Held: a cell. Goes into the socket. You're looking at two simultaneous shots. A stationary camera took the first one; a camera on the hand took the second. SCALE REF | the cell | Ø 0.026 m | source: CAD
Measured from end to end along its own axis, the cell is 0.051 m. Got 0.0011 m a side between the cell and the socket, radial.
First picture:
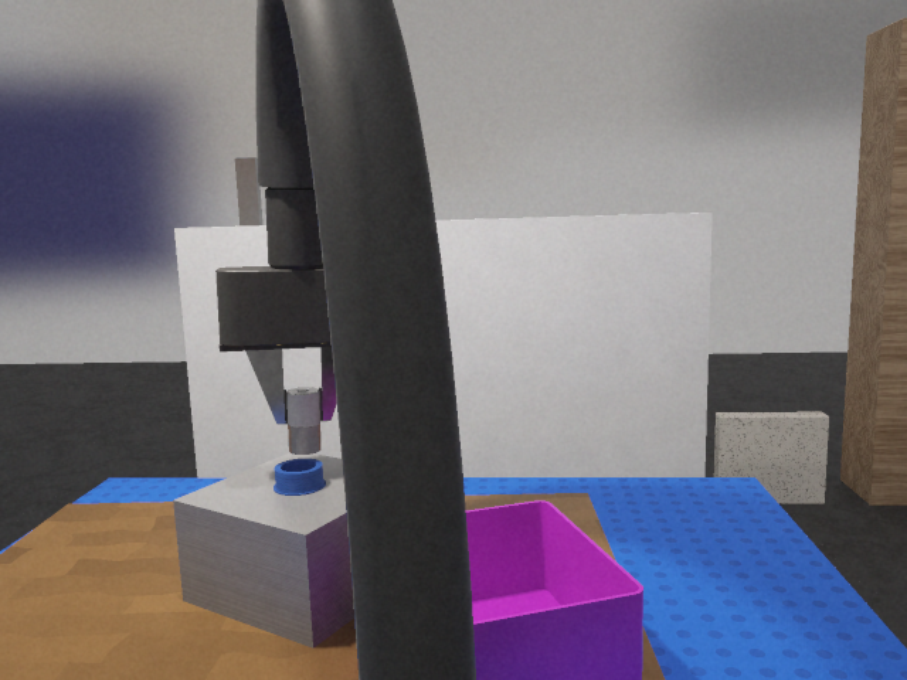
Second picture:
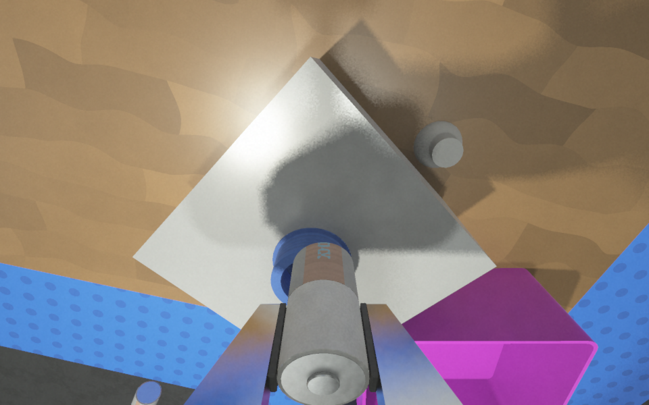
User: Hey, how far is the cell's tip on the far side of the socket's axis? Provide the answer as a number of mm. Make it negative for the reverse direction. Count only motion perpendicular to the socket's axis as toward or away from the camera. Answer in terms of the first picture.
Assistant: 15.9
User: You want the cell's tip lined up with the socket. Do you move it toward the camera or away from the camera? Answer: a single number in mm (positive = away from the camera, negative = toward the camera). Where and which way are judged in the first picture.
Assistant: -15.9
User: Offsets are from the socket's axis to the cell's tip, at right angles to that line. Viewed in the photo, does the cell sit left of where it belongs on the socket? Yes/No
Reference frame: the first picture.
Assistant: No
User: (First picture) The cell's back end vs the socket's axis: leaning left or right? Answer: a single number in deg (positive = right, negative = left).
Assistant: 2
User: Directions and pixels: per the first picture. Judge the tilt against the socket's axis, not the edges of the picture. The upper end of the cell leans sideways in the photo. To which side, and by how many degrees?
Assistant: Right, 2°
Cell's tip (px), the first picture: (305, 450)
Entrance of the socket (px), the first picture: (298, 465)
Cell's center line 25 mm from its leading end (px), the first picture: (304, 420)
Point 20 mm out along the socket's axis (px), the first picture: (296, 441)
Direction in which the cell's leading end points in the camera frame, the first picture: [0.00, 0.98, 0.17]
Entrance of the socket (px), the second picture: (310, 283)
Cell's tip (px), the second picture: (323, 267)
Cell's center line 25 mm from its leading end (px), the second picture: (323, 311)
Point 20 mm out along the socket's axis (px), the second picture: (306, 315)
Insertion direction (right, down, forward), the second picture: [0.03, -0.45, 0.89]
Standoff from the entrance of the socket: 7.5 mm
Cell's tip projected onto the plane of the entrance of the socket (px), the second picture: (323, 256)
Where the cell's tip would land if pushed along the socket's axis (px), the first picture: (305, 459)
